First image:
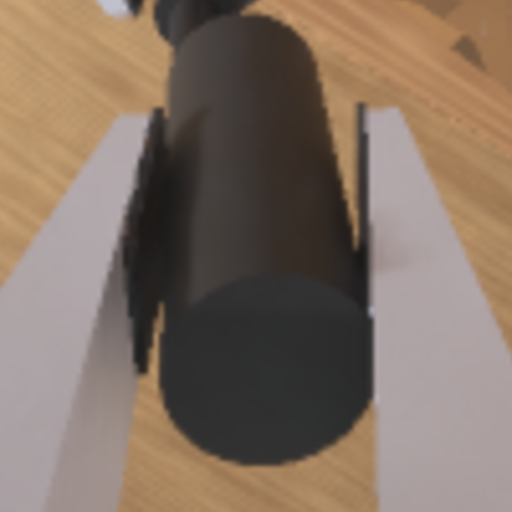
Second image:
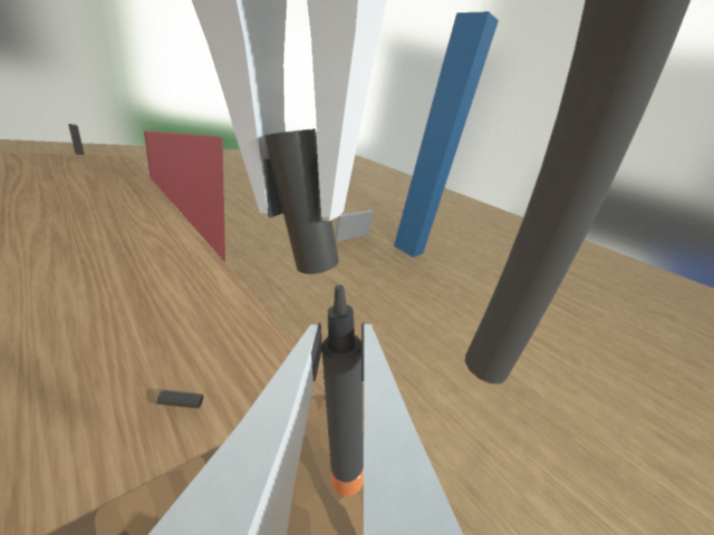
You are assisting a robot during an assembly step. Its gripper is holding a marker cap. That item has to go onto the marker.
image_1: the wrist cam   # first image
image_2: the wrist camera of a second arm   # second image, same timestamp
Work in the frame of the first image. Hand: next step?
Swing the marker cap's tail end 6 deg left and 3 deg farther from the camera, pivoting on its leading end. Shift the marker cap 6.5 mm left and 3.5 mm farther from the camera. Then slide it straight on.
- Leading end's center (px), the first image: (243, 82)
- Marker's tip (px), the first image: (185, 57)
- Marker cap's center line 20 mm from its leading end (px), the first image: (252, 183)
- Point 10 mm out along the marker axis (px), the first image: (174, 103)
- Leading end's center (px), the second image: (318, 264)
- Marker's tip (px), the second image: (339, 286)
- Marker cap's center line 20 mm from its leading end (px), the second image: (306, 211)
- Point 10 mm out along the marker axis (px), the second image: (338, 262)
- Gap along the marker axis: 9.3 mm
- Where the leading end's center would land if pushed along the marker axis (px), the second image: (319, 286)
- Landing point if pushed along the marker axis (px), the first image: (249, 40)
